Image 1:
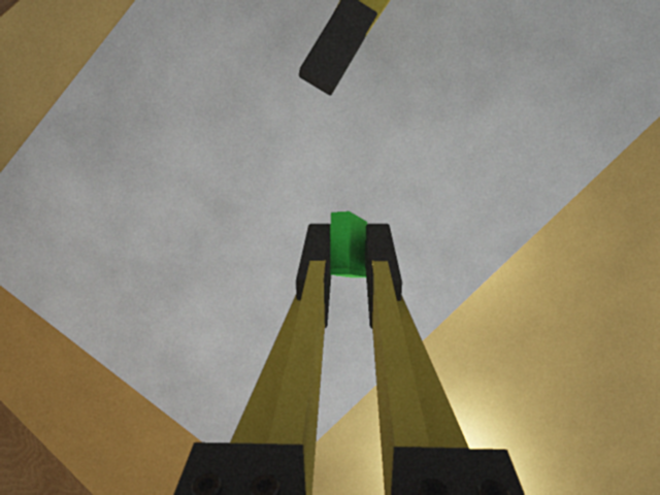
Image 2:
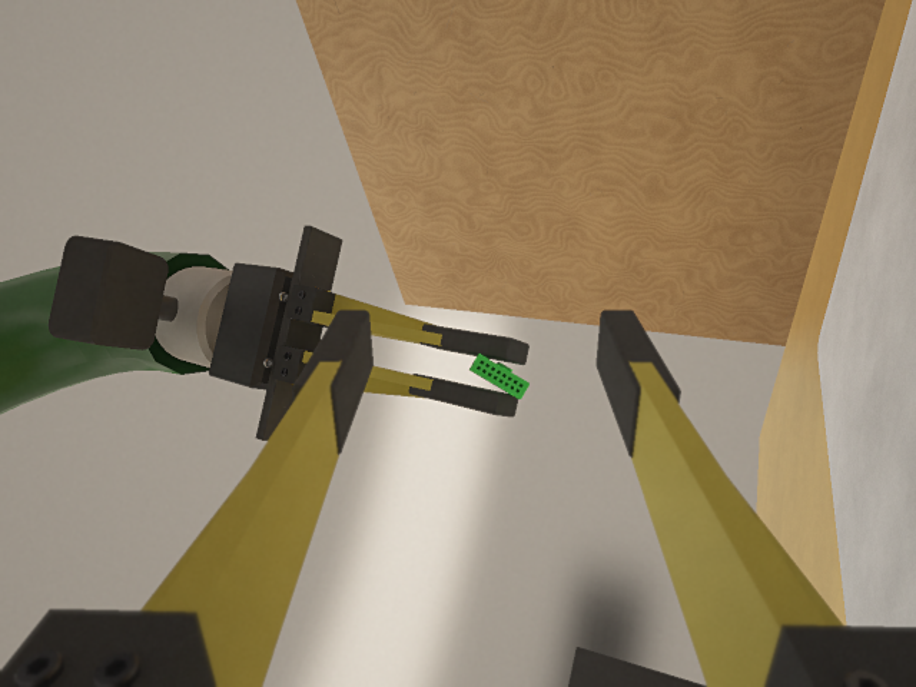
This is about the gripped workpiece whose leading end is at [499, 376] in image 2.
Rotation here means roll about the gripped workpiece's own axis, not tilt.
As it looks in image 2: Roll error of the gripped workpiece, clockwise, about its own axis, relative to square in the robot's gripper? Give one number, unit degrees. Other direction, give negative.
18
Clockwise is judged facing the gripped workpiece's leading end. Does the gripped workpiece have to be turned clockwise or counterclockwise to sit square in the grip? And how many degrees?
Counterclockwise, 18°
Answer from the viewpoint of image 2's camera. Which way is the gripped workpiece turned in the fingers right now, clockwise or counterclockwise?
Clockwise
